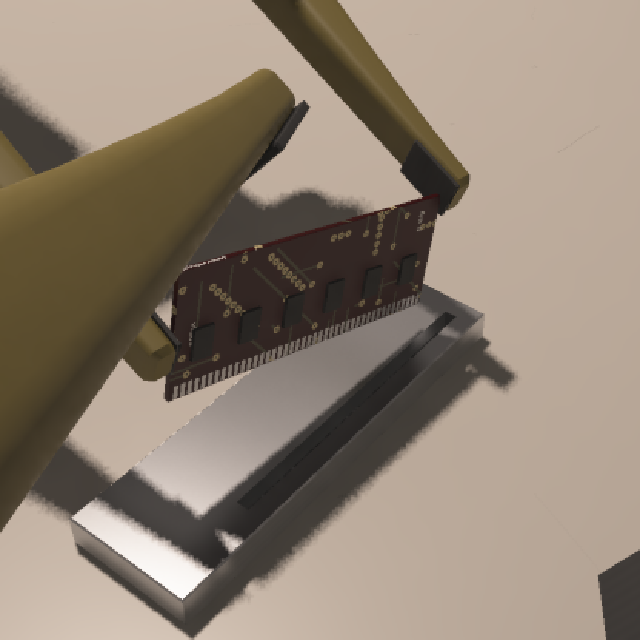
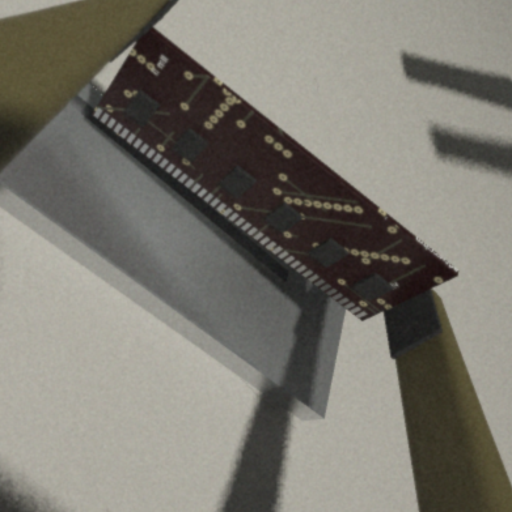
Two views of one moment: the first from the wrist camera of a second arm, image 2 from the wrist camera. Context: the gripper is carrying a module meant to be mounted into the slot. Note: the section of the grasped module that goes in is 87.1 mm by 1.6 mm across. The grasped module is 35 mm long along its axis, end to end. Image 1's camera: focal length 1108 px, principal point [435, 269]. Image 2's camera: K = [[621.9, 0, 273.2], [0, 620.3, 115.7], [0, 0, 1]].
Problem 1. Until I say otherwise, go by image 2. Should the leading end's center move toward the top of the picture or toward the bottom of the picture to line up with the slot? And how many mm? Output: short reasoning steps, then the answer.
Leading end at [232, 219], slot at [182, 190]
Gap along the axis ≈ 18.8 mm
Pushed straight in, it lands at [186, 237]
Its miss has a component of 45.4 px toward the bottom of the picture
Scale that way ≈ 3.62 px/mm
Offset = 45.4 / 3.62 = 12.5 mm
Answer: 12.5 mm up

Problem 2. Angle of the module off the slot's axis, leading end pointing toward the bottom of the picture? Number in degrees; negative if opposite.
12

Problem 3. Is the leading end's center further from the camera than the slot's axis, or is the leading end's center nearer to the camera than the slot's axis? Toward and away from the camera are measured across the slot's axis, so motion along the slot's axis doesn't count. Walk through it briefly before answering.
Image 2: leading end at [232, 219], slot at [182, 190]
Image 1: leading end at [304, 346], slot at [356, 400]
Let g be the gap along the axis, d the offset away from image 2's camera, and s the offset downward in image 2
s ≈ 12.5 mm
In image 2 it looks 8.0 mm out along the axis: 0.67 g + 0.74 d - 0.04 s = 8.0
In image 1 it looks 14.1 mm out along the axis: 0.69 g - 0.69 d - 0.21 s = 14.1
Solving: g = 18.7 mm, d = -5.5 mm
Answer: Nearer

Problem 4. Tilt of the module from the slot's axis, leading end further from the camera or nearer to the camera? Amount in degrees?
8° further

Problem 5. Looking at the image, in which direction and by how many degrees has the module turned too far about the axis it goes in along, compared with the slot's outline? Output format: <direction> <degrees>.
clockwise 8

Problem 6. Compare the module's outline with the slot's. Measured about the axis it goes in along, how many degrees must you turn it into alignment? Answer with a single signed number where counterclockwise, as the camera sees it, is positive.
+8 degrees
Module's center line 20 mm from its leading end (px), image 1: [315, 280]
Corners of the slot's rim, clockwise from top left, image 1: [236, 502], [445, 311], [456, 316], [248, 510]
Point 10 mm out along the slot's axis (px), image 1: [356, 374]
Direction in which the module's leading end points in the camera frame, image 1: [-0.19, 0.87, 0.46]
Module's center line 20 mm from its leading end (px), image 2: [273, 184]
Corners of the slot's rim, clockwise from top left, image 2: [59, 79], [289, 271], [285, 282], [51, 89]
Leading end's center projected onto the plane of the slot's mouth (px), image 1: [306, 397]

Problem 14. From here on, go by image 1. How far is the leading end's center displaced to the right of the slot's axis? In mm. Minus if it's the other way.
-13.5

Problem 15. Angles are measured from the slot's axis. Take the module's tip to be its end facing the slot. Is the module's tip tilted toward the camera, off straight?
Yes.

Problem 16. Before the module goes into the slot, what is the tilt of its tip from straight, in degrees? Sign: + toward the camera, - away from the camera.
+11°
